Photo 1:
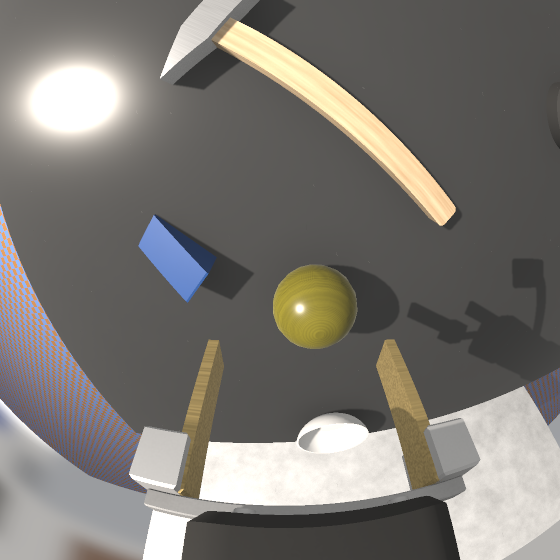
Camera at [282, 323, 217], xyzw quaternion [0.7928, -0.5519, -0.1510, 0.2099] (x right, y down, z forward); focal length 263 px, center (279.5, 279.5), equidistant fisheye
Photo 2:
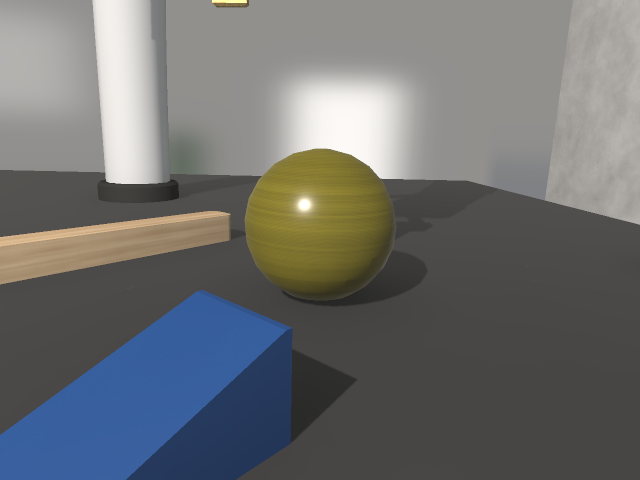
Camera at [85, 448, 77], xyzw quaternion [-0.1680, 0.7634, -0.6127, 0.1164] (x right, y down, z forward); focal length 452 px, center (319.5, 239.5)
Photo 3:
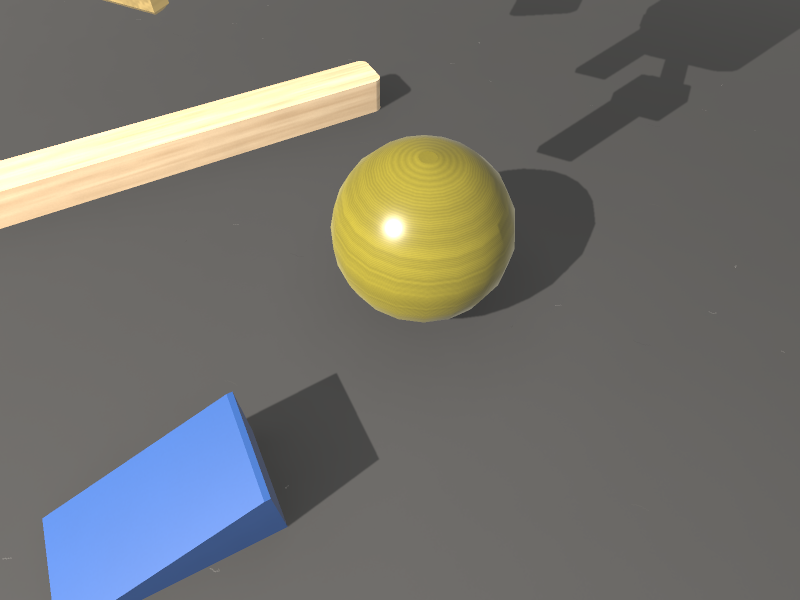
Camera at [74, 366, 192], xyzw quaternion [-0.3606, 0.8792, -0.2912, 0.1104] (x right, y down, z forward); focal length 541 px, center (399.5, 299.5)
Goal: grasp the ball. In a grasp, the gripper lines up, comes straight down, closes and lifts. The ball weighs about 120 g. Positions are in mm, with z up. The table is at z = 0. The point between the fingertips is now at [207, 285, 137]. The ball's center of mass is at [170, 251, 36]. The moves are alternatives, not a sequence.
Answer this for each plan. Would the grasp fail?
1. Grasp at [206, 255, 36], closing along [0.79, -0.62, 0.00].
Yes.
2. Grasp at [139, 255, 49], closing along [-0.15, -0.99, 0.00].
Yes.
